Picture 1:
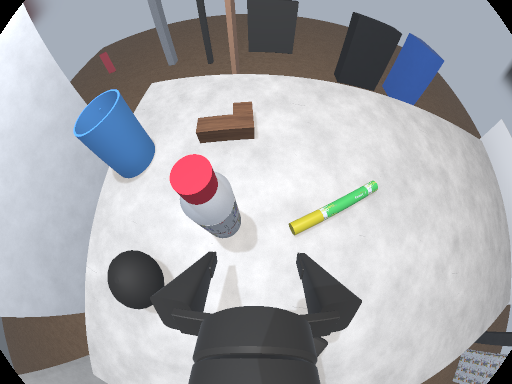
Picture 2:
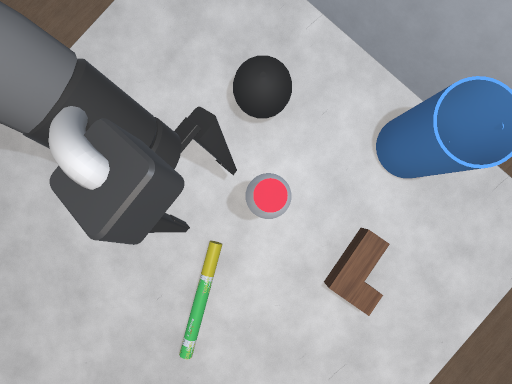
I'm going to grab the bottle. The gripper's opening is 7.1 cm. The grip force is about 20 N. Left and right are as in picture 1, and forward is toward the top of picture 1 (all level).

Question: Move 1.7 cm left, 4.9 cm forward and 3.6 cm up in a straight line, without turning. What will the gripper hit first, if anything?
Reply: The bottle
